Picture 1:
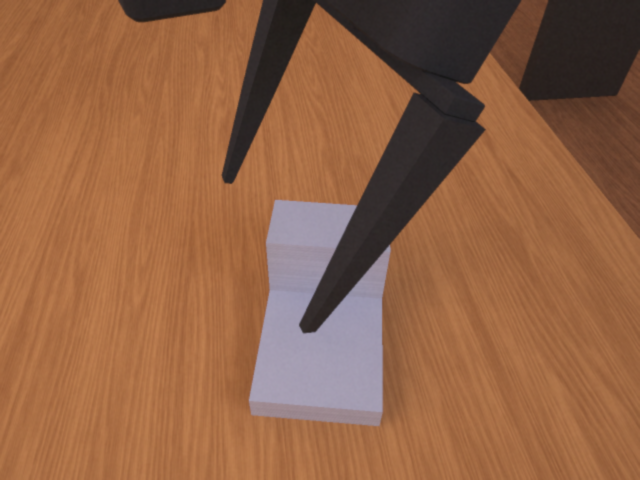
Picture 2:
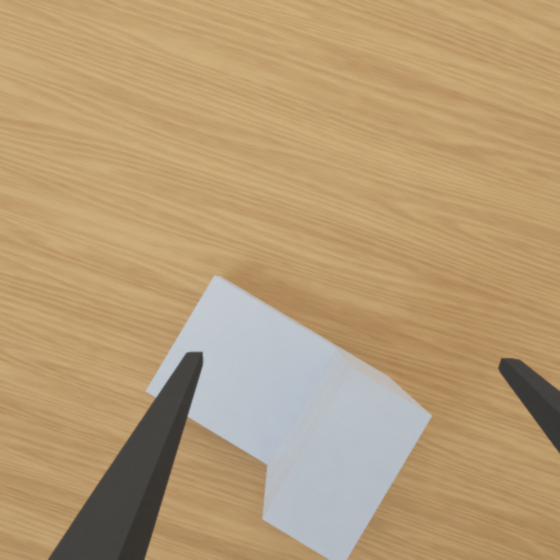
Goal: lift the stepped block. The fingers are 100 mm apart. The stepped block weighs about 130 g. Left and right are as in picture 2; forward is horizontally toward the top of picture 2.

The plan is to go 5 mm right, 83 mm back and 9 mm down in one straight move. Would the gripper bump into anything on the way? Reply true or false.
false
